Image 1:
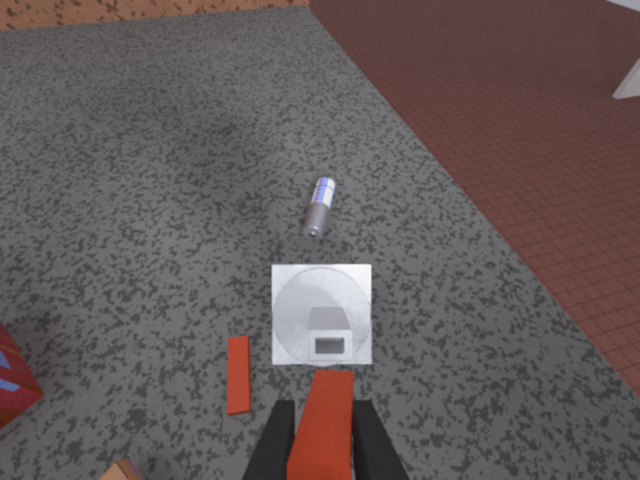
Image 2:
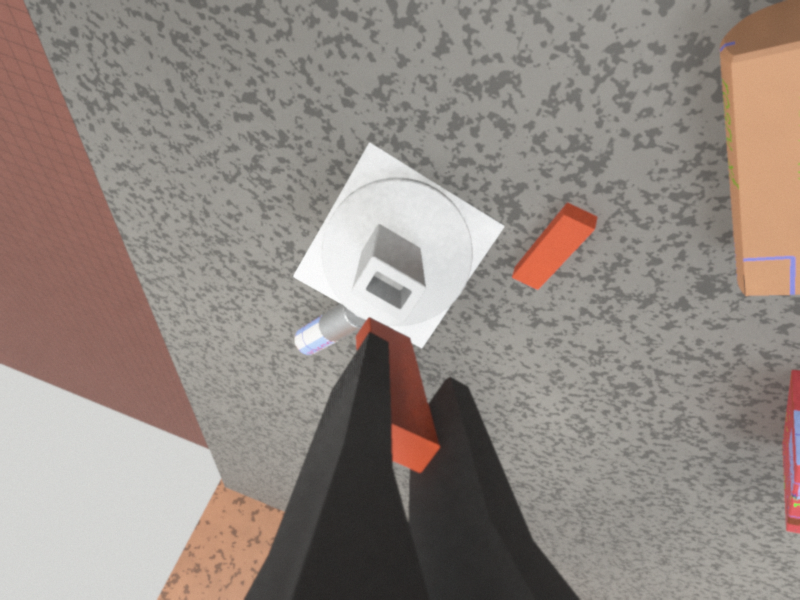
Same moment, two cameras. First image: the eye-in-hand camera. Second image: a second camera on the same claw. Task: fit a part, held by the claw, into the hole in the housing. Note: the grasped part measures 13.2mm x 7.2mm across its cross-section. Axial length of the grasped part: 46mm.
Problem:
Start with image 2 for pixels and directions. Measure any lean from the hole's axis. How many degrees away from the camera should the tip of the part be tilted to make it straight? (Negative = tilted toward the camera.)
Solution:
3°
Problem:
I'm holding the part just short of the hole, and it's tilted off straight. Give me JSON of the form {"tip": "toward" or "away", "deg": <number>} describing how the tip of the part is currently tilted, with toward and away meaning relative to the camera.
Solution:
{"tip": "toward", "deg": 3}
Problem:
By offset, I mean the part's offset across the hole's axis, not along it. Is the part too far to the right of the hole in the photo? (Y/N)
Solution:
N
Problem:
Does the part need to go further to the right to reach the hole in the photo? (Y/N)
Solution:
Y
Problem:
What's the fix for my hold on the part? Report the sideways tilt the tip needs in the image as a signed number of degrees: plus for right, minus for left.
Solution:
6°
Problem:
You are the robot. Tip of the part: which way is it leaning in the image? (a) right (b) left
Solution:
b
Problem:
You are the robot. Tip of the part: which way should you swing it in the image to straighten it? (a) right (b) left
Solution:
a
